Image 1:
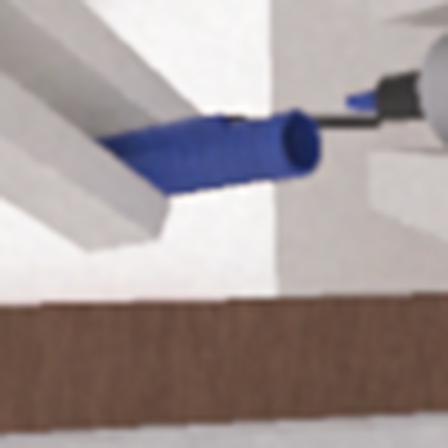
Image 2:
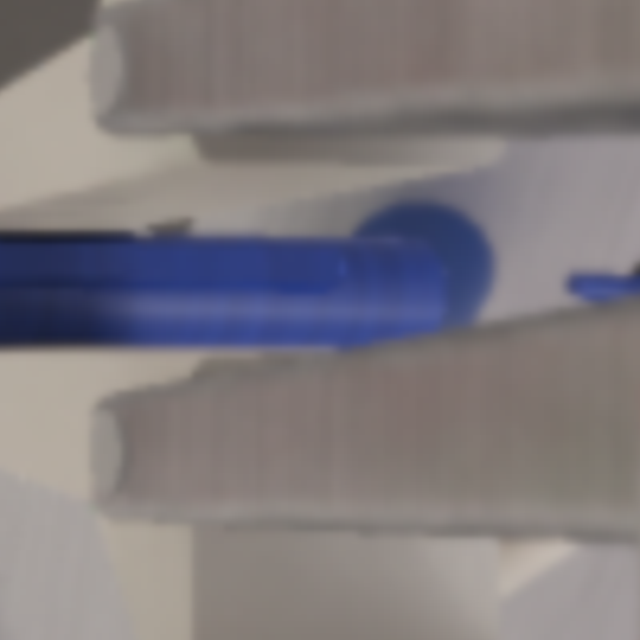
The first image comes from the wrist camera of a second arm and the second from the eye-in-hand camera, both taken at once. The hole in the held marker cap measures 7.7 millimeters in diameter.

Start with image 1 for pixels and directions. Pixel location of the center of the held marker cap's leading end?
[301, 142]
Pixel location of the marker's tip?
[349, 102]
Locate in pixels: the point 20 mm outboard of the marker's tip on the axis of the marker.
[246, 113]
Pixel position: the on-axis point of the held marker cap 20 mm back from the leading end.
[200, 162]
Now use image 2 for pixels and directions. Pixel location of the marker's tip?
[572, 283]
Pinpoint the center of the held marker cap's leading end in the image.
[415, 296]
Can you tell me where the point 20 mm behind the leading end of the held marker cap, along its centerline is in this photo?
[195, 292]
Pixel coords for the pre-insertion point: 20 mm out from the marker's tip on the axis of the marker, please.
[353, 249]
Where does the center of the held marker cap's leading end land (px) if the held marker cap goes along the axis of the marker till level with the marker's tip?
[535, 314]
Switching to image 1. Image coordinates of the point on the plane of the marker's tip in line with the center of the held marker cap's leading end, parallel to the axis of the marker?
[363, 138]
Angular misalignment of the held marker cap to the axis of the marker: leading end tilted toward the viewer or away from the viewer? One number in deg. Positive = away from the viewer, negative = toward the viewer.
5.2
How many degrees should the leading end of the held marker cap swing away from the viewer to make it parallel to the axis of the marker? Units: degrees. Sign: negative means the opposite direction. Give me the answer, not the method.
-5.2
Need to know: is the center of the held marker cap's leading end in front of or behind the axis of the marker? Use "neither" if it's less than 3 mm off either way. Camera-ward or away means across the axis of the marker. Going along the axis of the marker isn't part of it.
neither
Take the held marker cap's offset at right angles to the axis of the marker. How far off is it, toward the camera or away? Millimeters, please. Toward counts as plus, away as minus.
-2 mm
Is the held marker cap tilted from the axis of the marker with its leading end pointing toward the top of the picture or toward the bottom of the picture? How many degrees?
4.8 degrees up
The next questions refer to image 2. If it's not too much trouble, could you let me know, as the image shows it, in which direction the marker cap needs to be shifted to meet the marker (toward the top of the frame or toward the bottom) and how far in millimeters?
Toward the top of the frame, 3 mm
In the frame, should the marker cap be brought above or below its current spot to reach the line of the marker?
Above
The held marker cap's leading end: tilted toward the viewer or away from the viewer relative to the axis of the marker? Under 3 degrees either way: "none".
none
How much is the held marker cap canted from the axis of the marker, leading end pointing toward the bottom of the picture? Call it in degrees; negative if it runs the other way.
-6.8
